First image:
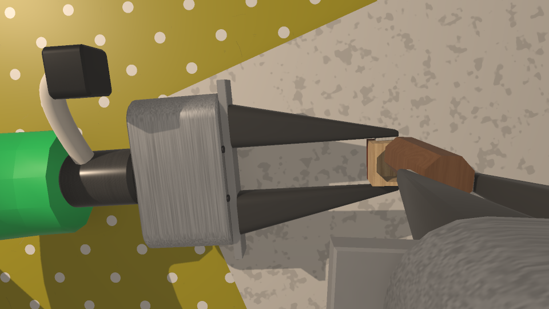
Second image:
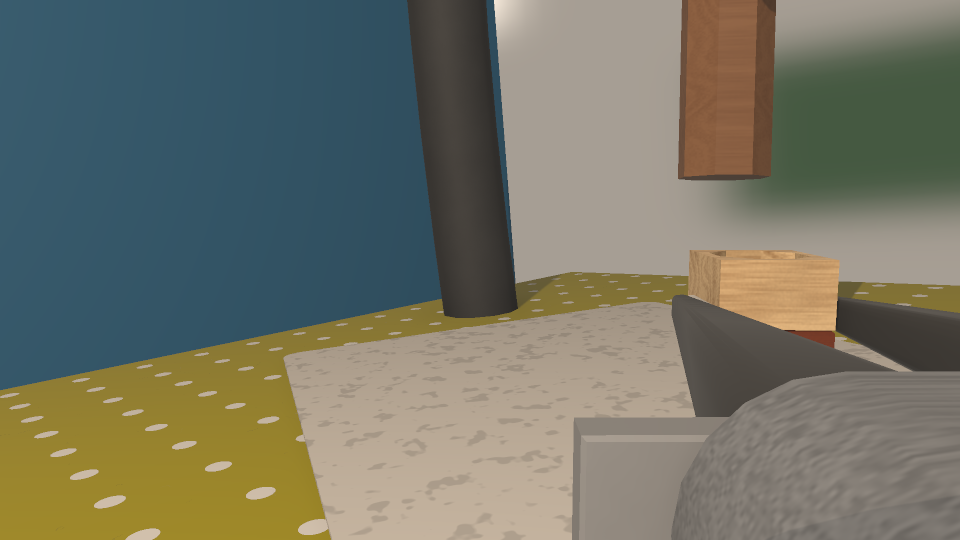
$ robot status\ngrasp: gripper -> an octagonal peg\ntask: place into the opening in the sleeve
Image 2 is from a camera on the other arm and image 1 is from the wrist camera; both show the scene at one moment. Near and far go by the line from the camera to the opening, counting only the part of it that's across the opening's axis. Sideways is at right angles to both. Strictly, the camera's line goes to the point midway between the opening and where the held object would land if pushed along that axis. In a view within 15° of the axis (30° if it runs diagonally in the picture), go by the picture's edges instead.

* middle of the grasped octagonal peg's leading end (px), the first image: (402, 154)
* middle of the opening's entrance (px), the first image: (394, 164)
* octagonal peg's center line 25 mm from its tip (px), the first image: (417, 162)
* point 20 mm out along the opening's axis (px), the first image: (402, 171)
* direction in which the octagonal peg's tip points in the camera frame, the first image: [0.02, -0.17, 0.98]
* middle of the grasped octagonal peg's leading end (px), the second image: (722, 177)
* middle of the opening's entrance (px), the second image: (758, 254)
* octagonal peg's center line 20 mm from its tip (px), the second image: (724, 99)
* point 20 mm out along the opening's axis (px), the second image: (762, 177)
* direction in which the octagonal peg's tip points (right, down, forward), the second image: [0.00, 1.00, 0.06]
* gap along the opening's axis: 0.0199 m
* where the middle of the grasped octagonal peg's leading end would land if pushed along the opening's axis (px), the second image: (719, 254)
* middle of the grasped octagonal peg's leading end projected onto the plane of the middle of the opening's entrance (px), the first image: (394, 149)
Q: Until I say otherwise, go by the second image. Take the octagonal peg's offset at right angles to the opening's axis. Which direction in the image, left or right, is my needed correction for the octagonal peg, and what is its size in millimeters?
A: Right, 9.5 mm
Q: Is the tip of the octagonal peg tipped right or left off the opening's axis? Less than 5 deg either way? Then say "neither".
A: neither
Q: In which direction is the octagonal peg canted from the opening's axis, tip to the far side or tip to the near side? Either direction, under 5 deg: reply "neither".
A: neither
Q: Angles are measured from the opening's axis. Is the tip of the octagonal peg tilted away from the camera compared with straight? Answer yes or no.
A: no
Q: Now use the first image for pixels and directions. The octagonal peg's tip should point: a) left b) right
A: b
